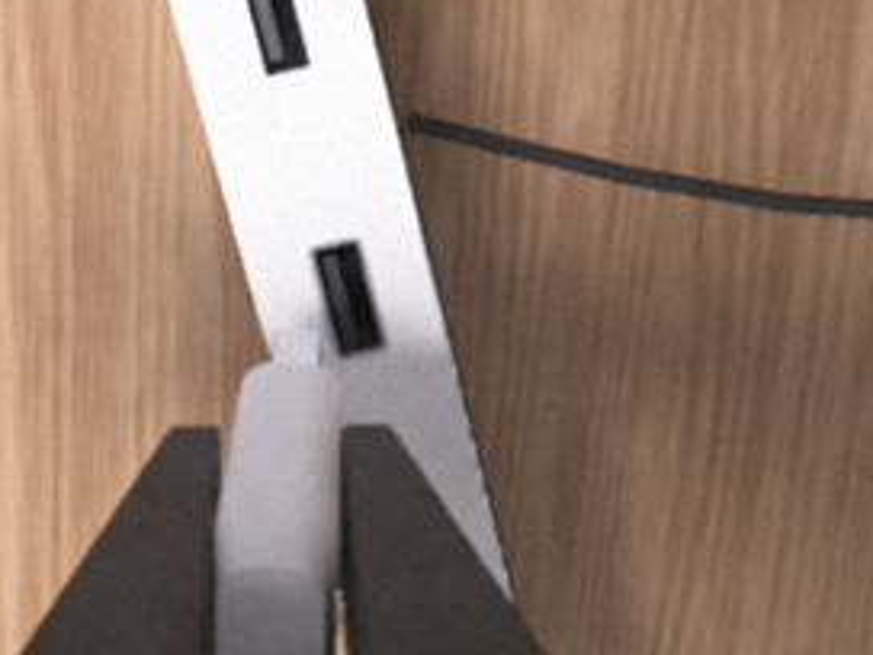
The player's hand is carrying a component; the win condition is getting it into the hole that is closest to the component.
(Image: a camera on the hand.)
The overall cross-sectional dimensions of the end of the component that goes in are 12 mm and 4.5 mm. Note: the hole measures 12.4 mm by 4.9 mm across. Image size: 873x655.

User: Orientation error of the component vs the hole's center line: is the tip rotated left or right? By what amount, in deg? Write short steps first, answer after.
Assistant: Tip at (298, 384)
30 mm back along its center line: (280, 561)
If it were straight, that would be at (297, 557)
The difference has a component of 18.1 px left
At about 12.66 px/mm, that's 18.1 / 12.66 = 1.4 mm
Its rear end leans asin(1.4 / 30) = 3° that way, so its tip points right
Answer: right, 3°
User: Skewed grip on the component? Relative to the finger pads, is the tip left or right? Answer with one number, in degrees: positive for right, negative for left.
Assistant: 4
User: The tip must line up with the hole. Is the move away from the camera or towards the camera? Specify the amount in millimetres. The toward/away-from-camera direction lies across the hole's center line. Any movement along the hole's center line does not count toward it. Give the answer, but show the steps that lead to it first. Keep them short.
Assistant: Tip at (298, 384), hole at (348, 298)
Gap along the axis ≈ 10.3 mm
Pushed straight in, it lands at (298, 339)
Its miss has a component of 39.0 px away from the camera
Scale that way ≈ 8.83 px/mm
Offset = 39.0 / 8.83 = 4.4 mm
Answer: towards, 4.4 mm
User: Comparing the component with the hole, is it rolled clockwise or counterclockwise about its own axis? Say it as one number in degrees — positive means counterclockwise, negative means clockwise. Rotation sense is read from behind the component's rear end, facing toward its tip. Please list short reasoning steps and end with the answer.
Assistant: Across its tip, its midline runs from (275, 383) to (321, 384)
Matched to the hole, that would run from (276, 388) to (320, 379)
So it's rolled about 14° clockwise
Answer: -14
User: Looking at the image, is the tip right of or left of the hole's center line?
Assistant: left
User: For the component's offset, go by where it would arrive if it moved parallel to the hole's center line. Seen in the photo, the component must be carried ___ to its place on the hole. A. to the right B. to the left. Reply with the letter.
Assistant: A
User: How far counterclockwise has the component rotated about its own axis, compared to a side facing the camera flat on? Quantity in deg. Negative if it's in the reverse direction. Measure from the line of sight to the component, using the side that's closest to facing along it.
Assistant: 5
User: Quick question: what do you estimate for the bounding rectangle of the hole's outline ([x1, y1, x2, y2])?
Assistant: [311, 239, 385, 357]
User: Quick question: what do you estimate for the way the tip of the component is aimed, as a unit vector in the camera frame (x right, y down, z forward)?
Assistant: [0.07, -0.26, 0.96]
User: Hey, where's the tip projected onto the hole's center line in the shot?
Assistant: (351, 341)
